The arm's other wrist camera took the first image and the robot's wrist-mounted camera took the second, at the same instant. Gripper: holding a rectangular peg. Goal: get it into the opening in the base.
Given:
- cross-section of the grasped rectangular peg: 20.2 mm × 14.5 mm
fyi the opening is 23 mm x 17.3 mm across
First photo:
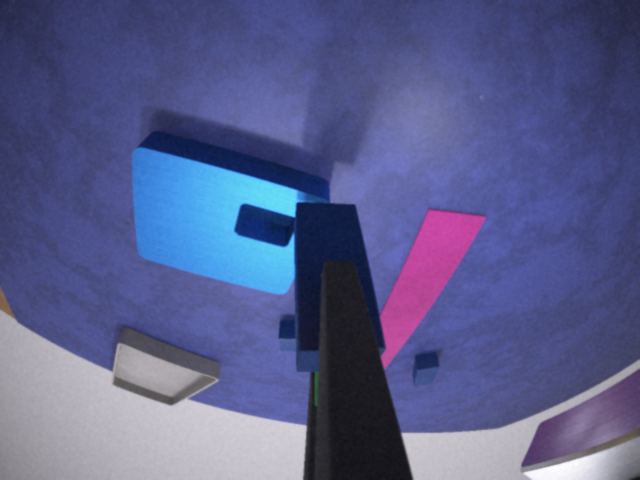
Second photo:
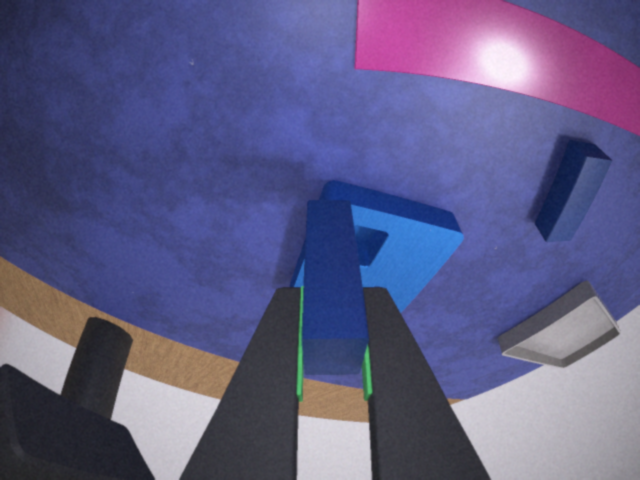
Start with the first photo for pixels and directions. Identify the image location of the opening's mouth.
(265, 226)
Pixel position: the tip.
(324, 219)
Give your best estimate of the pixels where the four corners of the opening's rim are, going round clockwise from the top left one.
(241, 202), (299, 219), (286, 248), (233, 233)
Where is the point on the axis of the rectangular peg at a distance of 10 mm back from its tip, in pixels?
(326, 240)
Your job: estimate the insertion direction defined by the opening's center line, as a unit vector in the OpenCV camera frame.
[0.00, -0.70, 0.71]
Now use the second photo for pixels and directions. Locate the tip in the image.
(328, 223)
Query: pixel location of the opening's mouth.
(360, 247)
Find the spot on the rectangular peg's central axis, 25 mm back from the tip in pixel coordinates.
(330, 278)
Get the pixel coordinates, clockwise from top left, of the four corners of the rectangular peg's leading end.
(307, 200), (350, 200), (347, 244), (308, 245)
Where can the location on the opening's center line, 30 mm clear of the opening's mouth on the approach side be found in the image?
(366, 308)
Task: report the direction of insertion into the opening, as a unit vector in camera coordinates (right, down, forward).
[0.01, -0.71, 0.70]
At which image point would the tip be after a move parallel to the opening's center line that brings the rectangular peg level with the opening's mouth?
(328, 207)
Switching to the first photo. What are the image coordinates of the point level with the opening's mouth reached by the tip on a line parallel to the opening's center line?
(323, 202)
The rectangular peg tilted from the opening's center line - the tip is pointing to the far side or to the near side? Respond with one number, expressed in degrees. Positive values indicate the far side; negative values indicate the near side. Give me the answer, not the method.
-0.9
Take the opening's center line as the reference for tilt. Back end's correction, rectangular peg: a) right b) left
b
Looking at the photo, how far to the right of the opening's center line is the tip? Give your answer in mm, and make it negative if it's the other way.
21.4
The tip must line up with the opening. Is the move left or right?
Left
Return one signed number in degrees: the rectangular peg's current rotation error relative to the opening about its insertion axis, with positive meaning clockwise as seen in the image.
-15.5
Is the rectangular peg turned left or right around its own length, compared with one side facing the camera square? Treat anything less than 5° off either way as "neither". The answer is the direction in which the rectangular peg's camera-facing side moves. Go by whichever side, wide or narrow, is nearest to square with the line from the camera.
Right
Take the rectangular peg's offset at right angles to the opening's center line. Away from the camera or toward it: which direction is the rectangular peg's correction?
Away from the camera.
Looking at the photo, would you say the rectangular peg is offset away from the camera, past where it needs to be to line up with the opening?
No
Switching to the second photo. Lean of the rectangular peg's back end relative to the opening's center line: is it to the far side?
No
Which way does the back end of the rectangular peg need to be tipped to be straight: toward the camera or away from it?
The back end needs to be tipped away from the camera.
